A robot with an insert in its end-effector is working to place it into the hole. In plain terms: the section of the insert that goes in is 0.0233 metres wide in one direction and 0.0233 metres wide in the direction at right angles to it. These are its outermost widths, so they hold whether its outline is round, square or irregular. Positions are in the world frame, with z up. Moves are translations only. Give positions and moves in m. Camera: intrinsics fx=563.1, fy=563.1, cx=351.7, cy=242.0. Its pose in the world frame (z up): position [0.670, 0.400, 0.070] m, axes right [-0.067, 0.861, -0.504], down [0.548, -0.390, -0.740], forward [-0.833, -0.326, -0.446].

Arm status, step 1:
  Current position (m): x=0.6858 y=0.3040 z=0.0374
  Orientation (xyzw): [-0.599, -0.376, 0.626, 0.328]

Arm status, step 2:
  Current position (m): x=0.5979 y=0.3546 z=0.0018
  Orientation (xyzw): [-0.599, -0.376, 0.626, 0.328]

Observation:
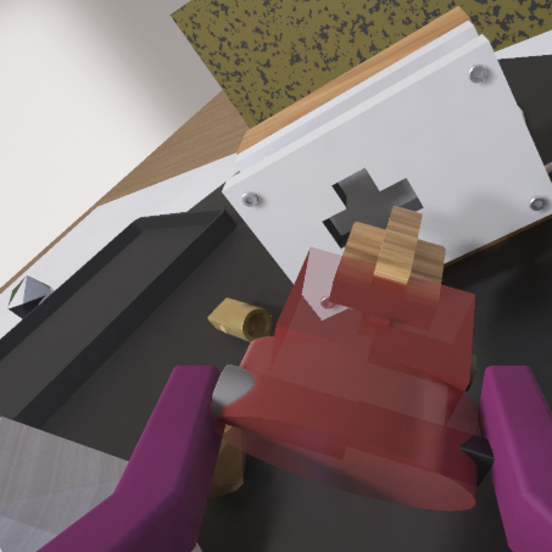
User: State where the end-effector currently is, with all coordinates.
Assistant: x=0.5979 y=0.3546 z=0.0018
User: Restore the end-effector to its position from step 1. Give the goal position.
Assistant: x=0.6858 y=0.3040 z=0.0374
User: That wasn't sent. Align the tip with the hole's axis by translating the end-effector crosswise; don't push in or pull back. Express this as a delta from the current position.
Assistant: x=0.0004 y=-0.0052 z=0.0022
